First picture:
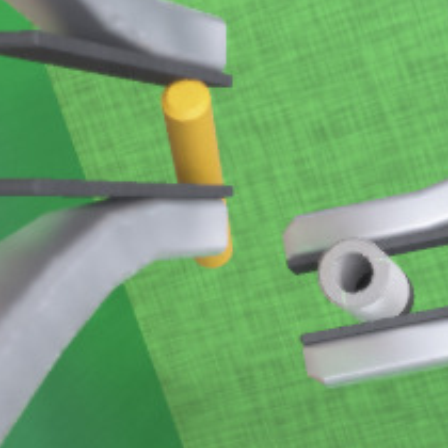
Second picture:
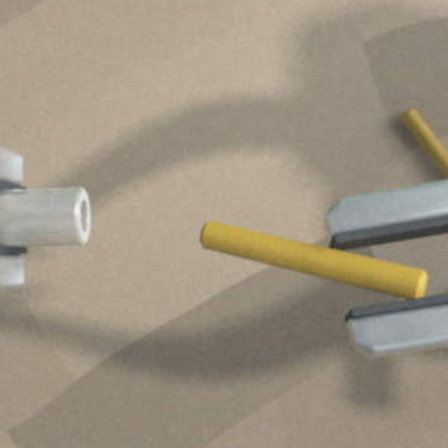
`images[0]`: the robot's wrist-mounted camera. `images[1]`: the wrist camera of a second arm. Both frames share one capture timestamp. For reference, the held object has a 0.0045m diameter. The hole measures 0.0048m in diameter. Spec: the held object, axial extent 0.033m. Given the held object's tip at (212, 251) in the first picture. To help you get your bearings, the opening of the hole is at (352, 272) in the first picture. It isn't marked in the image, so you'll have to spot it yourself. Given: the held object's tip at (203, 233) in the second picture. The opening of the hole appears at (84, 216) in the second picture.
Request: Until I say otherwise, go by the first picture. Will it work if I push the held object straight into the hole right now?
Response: Not yet. Swing the held object's tail end 10° left and 17° down in the image, pivoting on its leading end. Shift the held object 12.7 mm right. Then guide it straight in.
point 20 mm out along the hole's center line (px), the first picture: (320, 245)
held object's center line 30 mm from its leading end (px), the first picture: (187, 111)
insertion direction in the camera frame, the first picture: [0.24, 0.21, 0.95]
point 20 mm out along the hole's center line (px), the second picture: (221, 212)
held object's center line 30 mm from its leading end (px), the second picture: (403, 281)
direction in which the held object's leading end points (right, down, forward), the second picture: [-0.85, -0.23, 0.48]
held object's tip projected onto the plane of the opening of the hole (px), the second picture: (102, 235)
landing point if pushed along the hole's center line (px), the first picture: (247, 272)
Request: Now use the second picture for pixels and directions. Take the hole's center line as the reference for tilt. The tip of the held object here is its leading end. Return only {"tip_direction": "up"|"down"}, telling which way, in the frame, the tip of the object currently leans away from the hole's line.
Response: {"tip_direction": "up"}
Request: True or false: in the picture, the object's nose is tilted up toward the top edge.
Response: True
